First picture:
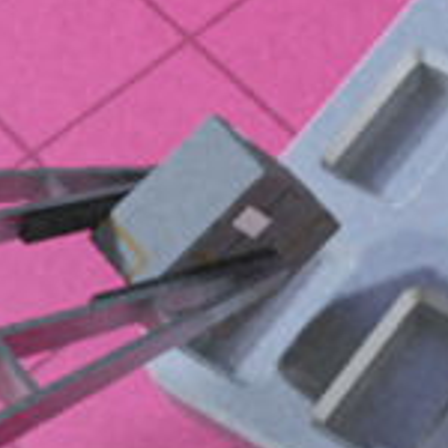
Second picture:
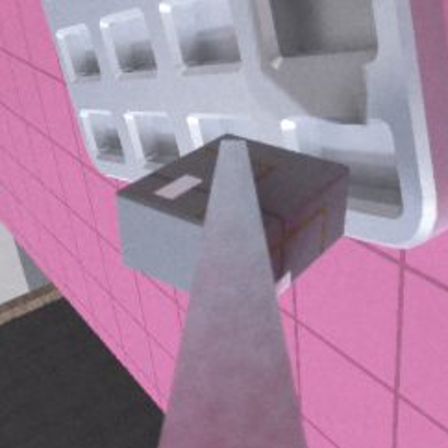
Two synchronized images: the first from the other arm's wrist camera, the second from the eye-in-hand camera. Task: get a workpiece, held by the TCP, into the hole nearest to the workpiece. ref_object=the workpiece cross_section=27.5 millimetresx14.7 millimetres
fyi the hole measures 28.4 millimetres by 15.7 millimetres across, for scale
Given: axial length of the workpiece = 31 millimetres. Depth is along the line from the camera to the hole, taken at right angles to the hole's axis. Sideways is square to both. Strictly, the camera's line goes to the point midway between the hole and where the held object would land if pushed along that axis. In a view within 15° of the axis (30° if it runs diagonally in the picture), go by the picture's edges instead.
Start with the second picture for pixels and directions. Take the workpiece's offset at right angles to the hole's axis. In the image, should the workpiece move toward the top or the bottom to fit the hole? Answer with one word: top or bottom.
bottom

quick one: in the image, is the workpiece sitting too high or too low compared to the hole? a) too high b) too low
a

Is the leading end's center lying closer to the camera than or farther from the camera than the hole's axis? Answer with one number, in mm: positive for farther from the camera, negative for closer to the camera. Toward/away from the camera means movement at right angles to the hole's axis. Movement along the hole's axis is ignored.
0.8

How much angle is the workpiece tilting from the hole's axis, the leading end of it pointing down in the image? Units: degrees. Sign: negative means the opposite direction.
-7

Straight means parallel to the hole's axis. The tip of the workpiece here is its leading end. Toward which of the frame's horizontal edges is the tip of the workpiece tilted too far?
Toward the top edge

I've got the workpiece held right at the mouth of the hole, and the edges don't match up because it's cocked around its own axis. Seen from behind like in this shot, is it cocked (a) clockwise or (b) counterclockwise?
a

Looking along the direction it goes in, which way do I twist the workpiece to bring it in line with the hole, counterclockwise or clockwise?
Twist it 17° counterclockwise.

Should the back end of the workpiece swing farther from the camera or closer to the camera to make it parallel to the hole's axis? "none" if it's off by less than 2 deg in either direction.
farther

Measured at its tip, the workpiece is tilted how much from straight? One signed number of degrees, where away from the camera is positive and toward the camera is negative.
+18°

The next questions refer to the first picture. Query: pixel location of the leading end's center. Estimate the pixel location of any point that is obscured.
(259, 256)

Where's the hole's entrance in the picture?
(267, 298)

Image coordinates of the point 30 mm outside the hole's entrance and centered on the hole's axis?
(231, 203)

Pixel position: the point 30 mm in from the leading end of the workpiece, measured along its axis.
(180, 206)

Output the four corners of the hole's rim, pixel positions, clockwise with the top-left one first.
(280, 218), (352, 257), (252, 382), (180, 339)

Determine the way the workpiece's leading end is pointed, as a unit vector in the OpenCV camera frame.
[0.25, 0.24, 0.94]

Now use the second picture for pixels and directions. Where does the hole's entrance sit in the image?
(337, 164)

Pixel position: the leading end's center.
(283, 182)

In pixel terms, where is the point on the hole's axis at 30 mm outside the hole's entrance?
(214, 217)

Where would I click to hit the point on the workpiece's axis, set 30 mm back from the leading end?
(185, 251)

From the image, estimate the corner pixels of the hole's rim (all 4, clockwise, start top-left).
(286, 124), (383, 129), (396, 210), (300, 192)

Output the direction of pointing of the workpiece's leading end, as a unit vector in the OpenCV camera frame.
[0.58, -0.39, 0.72]

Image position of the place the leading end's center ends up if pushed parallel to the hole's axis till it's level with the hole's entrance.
(333, 161)

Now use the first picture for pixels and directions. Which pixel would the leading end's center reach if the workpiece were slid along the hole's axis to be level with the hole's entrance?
(273, 295)
